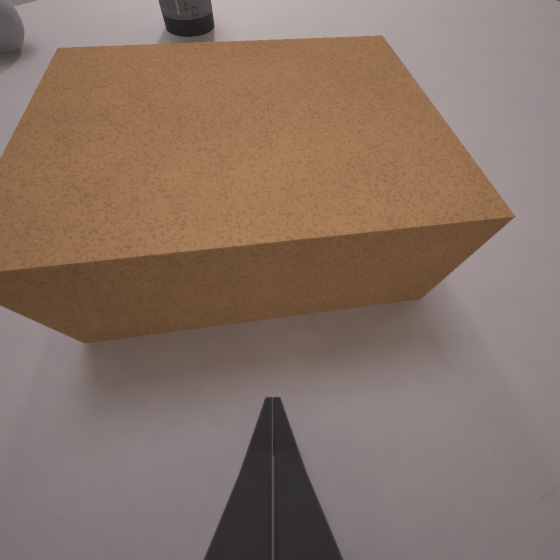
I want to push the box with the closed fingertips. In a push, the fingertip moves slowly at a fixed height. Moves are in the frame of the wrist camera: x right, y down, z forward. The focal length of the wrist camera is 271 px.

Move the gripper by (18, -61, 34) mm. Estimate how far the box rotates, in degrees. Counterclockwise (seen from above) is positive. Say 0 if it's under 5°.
9

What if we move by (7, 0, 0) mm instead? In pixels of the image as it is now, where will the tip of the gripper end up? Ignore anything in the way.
(288, 403)
